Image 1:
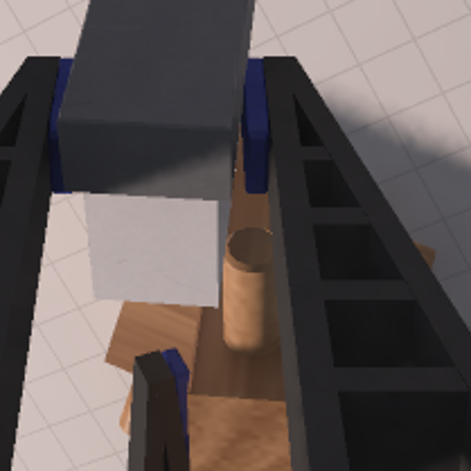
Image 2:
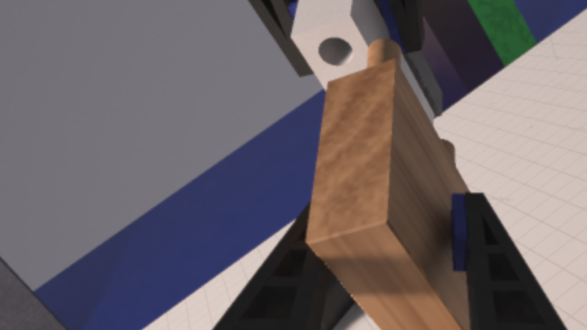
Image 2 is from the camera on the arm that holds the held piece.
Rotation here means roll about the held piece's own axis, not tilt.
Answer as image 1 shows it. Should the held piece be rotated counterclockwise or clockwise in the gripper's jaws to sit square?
Counterclockwise
